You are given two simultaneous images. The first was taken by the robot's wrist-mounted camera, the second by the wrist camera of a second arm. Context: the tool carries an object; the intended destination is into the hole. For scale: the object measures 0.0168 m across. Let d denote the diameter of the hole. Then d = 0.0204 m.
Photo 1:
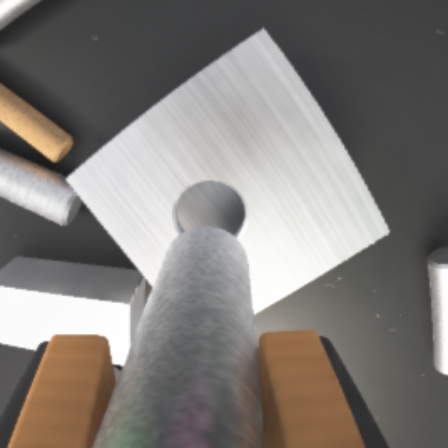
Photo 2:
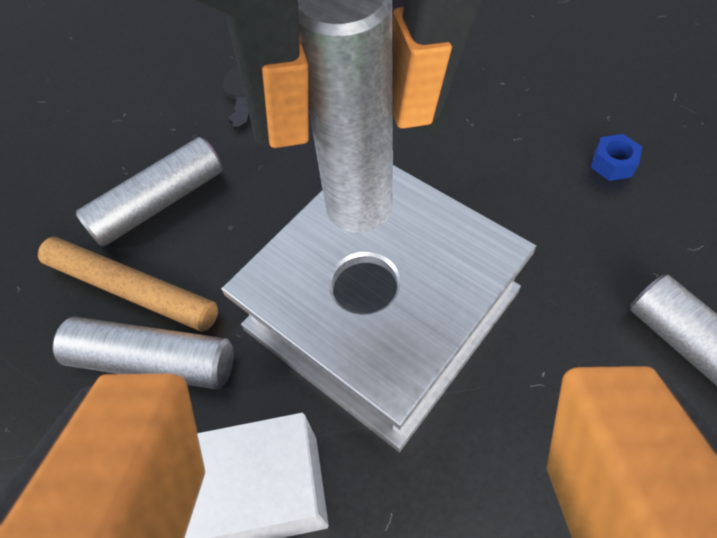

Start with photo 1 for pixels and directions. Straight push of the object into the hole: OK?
Yes. It's lined up and straight, so push it straight in.
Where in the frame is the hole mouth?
(210, 216)
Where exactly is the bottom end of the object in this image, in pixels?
(206, 264)
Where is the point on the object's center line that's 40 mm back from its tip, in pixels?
(186, 408)
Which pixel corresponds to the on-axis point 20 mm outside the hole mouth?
(206, 240)
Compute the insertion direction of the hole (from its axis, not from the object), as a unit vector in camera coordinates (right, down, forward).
[0.13, -0.41, 0.90]
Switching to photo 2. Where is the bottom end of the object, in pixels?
(359, 208)
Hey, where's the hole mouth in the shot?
(364, 282)
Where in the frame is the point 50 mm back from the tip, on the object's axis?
(344, 36)
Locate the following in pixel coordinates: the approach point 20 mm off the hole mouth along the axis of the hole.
(360, 246)
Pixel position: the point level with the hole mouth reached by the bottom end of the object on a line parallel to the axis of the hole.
(366, 279)
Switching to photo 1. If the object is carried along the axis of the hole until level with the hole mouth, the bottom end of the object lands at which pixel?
(213, 212)
